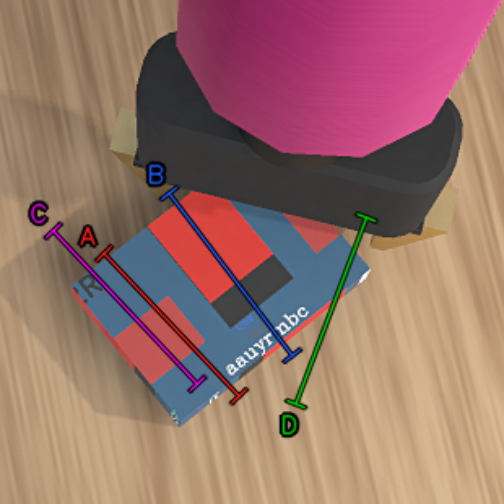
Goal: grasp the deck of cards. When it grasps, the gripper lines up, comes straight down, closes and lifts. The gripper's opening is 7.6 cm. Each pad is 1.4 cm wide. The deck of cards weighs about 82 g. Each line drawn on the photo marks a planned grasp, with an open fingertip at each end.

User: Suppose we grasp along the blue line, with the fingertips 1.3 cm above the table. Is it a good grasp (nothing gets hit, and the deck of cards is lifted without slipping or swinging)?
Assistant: Yes.
